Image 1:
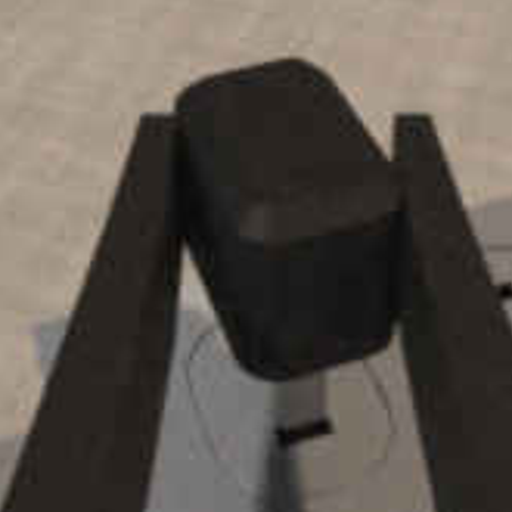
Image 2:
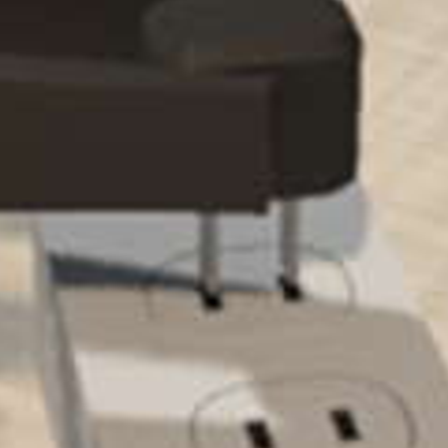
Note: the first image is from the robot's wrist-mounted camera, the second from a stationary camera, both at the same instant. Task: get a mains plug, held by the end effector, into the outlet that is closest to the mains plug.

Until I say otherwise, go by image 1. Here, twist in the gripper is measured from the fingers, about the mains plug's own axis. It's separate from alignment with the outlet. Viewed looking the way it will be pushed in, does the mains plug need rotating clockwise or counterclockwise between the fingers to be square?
clockwise
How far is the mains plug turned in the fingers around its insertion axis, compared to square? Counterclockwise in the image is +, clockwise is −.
20.7°
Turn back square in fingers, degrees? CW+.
+20.7°
